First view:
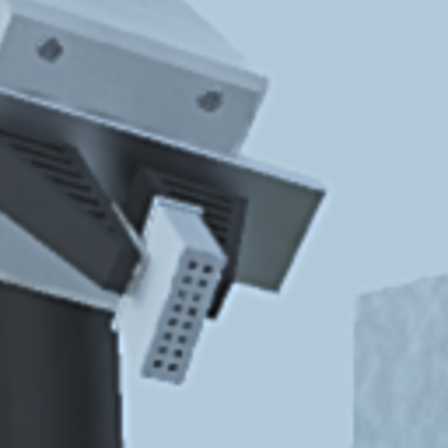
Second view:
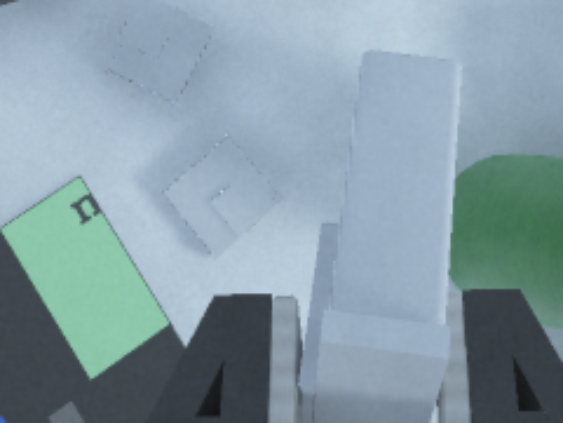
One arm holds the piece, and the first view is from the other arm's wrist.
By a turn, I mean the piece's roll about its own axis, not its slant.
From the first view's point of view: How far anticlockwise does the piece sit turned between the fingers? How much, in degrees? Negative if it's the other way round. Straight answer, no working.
4.1
